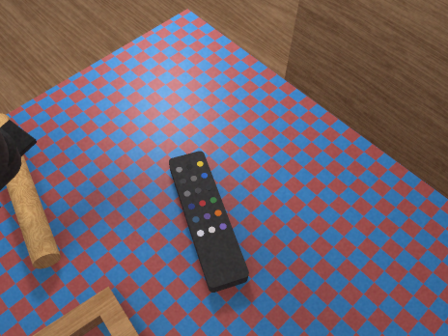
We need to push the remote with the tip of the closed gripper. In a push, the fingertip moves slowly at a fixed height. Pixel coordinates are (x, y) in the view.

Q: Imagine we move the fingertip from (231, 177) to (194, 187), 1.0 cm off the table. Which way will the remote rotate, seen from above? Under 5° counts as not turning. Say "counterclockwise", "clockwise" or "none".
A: counterclockwise
